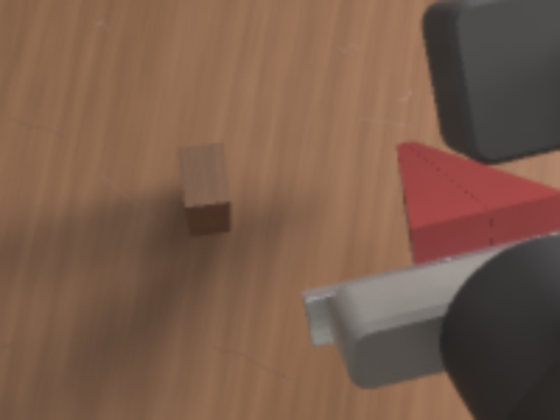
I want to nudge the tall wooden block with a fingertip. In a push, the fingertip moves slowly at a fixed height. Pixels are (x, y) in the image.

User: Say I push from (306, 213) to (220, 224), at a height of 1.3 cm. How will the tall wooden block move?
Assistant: It slides, and turns clockwise by about 30° (seen from above).

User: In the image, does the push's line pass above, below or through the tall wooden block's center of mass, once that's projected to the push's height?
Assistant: Below it

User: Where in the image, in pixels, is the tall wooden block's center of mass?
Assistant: (205, 192)
